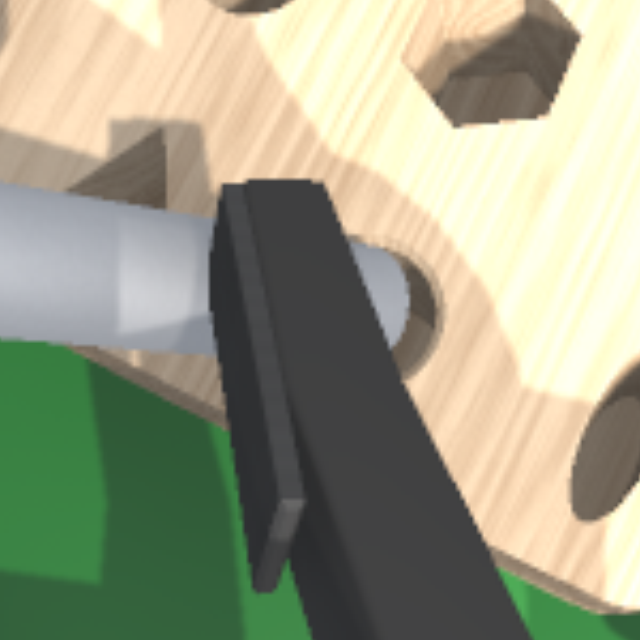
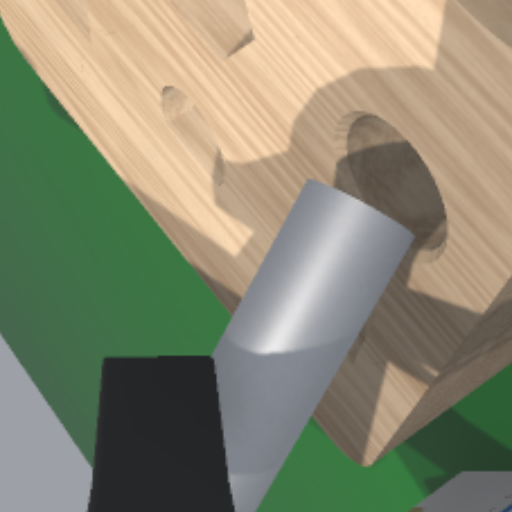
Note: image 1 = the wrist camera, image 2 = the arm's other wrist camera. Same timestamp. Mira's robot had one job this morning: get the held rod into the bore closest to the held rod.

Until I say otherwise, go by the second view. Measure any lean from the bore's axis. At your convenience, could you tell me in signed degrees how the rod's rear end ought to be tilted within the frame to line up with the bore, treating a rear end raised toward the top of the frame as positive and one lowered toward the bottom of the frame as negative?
+27.7°
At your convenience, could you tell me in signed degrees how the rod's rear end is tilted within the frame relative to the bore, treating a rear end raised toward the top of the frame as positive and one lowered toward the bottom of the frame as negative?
-27.7°
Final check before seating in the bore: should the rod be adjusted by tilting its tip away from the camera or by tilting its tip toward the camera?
It should be adjusted by tilting its tip 19.7° away from the camera.
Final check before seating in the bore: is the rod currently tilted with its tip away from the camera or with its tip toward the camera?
It is tilted with its tip 19.7° toward the camera.
